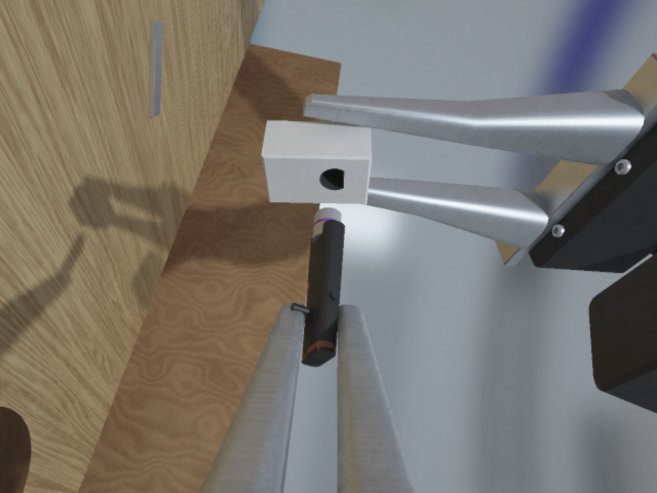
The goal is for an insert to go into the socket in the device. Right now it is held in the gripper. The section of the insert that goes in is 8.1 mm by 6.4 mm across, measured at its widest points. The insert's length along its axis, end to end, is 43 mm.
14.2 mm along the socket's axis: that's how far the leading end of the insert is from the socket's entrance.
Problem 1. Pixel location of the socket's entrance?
[334, 179]
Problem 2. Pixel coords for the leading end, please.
[328, 216]
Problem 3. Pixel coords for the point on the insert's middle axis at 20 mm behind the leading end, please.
[324, 274]
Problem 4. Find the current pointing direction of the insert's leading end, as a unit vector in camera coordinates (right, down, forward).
[0.06, -0.81, 0.59]
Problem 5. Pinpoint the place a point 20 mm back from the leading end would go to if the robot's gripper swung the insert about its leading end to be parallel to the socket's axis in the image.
[326, 274]
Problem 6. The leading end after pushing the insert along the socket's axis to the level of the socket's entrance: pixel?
[330, 180]
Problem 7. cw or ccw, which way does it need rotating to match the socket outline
ccw
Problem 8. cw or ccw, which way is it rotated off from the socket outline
cw
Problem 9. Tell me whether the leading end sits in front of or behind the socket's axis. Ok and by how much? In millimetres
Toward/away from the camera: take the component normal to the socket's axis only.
0.6 mm behind
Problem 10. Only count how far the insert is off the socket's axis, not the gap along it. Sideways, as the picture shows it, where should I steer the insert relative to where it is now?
Further right
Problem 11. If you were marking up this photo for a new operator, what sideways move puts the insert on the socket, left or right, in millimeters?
Right, 1.3 mm
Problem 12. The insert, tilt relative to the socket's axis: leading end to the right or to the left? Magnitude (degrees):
2 deg right
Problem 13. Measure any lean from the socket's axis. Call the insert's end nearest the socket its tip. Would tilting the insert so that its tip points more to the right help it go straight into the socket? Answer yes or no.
no
